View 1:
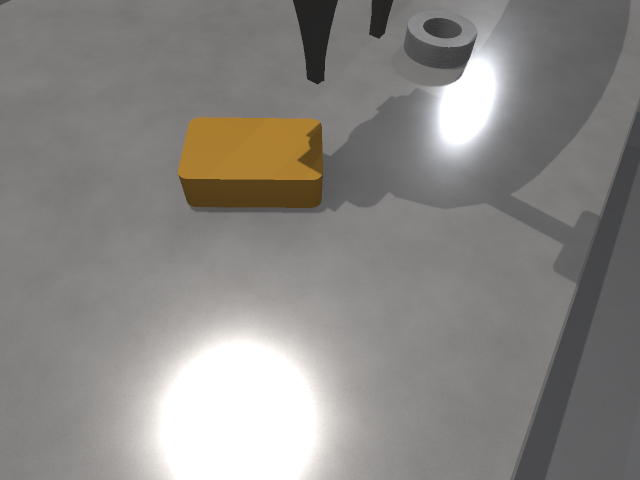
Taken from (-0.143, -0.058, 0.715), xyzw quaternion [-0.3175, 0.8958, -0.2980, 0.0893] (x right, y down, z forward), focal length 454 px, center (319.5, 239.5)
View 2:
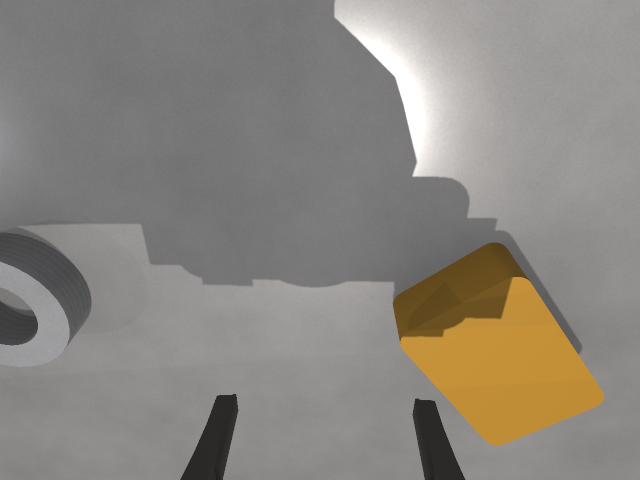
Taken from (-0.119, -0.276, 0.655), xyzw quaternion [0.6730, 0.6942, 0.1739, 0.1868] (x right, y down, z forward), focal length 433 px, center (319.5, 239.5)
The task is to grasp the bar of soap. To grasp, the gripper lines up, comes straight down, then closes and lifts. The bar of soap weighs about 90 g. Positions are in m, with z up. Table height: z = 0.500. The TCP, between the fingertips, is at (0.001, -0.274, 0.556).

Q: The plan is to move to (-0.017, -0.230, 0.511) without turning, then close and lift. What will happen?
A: A finger hits the bar of soap on the way in.
